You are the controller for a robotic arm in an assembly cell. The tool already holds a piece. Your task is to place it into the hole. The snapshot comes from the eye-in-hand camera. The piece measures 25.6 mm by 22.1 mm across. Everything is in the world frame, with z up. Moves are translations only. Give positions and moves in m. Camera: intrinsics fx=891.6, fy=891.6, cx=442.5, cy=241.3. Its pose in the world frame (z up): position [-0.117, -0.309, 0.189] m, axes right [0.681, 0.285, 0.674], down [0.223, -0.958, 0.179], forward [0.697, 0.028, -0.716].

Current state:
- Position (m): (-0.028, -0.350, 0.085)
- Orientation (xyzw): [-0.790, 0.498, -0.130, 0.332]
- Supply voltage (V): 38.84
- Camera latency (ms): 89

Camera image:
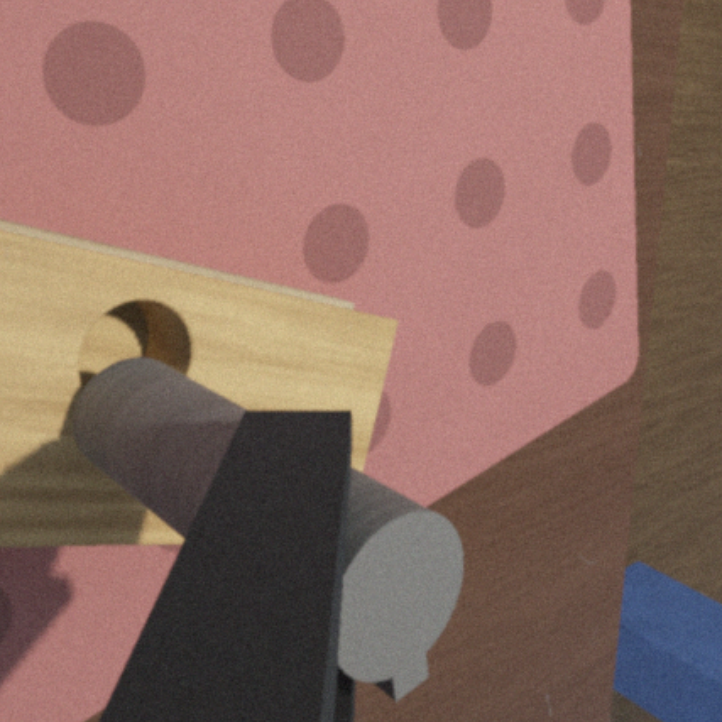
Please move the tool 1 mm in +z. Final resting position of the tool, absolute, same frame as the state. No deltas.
(-0.028, -0.350, 0.086)
